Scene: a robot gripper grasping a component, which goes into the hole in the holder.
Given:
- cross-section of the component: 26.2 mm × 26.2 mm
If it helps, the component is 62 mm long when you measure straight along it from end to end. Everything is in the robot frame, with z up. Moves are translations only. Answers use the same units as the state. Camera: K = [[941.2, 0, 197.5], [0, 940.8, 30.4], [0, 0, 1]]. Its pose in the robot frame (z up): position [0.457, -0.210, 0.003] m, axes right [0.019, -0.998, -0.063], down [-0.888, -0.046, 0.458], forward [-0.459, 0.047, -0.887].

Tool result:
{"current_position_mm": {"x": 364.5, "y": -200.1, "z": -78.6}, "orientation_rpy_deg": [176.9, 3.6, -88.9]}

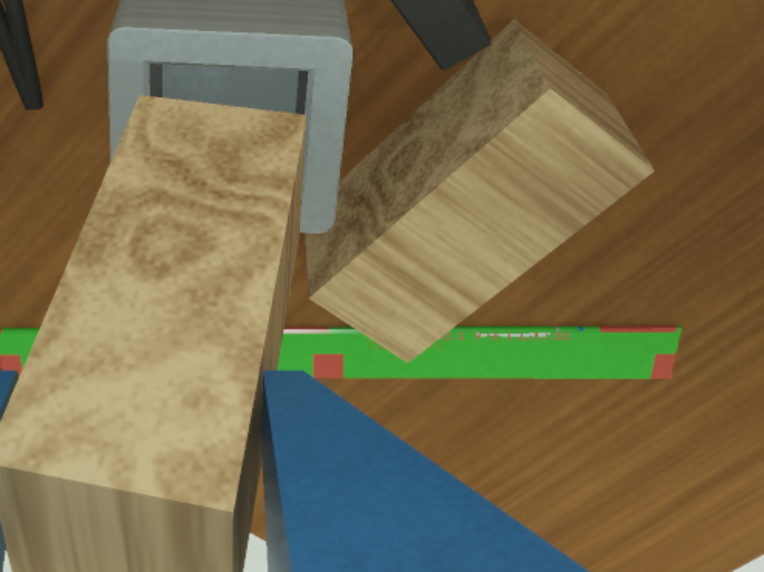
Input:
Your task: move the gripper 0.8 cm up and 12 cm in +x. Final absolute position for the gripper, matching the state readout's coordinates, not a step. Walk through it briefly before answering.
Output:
Now at {"x": 364.5, "y": -200.1, "z": -78.6}
Move by {"x": 120.0, "y": 0.0, "z": 8.0}
x: 364.5 + 120.0 = 484.5
y: -200.1 + 0.0 = -200.1
z: -78.6 + 8.0 = -70.6
=> {"x": 484.5, "y": -200.1, "z": -70.6}
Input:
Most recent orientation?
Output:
[176.9, 3.6, -88.9]
